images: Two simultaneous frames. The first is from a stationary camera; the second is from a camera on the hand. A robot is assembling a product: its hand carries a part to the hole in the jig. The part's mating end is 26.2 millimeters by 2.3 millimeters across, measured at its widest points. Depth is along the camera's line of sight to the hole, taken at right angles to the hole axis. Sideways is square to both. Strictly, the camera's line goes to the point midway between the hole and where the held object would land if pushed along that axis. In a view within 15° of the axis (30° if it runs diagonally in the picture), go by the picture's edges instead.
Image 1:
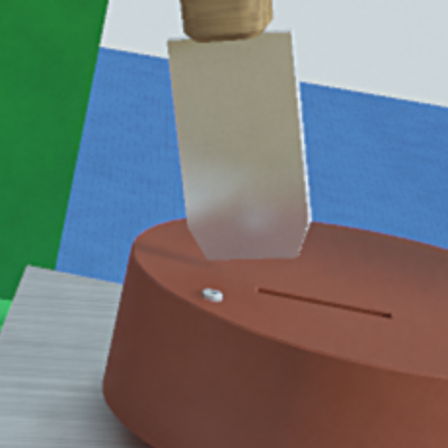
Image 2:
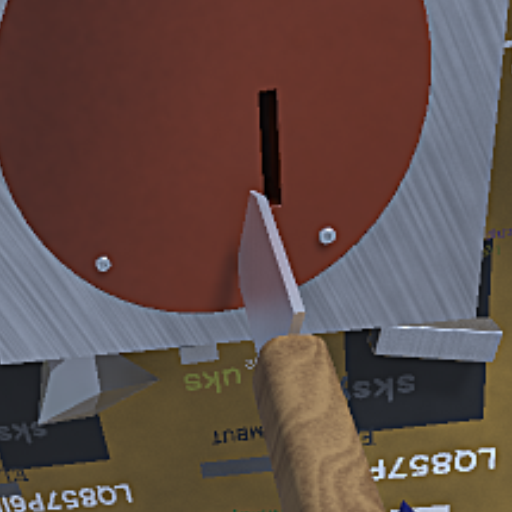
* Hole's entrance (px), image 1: [323, 302]
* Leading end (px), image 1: [252, 257]
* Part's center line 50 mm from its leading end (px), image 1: [229, 33]
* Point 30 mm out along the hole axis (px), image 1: [357, 167]
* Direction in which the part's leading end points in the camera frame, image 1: [0.19, 0.90, 0.40]
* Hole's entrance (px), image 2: [270, 151]
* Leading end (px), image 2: [246, 224]
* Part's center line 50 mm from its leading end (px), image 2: [286, 360]
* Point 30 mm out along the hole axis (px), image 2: [282, 181]
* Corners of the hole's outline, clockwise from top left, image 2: [258, 92], [276, 89], [281, 205], [264, 207]
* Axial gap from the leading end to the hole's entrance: 4.6 mm
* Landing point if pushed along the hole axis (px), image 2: [245, 218]
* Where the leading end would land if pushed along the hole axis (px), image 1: [247, 278]

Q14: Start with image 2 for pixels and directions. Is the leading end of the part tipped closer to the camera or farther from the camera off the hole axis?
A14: Closer

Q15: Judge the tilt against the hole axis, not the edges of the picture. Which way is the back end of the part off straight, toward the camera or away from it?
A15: Away from the camera, by 18.6°.

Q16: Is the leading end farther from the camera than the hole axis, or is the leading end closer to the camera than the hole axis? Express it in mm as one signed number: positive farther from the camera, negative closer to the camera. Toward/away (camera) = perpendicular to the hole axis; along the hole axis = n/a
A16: 14.7

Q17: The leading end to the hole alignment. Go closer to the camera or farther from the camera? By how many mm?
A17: Closer, 14.7 mm

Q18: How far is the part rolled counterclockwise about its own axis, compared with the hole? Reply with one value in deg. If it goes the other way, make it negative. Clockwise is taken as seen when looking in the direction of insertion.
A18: -11.0

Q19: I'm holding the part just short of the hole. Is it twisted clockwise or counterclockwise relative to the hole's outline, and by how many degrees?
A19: Clockwise, 11.0 degrees.

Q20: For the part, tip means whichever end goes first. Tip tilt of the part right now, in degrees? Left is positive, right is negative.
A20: +1.9°

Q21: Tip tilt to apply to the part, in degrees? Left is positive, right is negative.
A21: -1.9°

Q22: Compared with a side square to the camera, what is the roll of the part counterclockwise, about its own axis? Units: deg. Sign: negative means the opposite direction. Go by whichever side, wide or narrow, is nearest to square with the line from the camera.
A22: -22.6

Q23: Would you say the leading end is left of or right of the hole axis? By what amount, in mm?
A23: Left, 10.2 mm

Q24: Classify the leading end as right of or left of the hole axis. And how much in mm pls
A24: Left, 10.2 mm
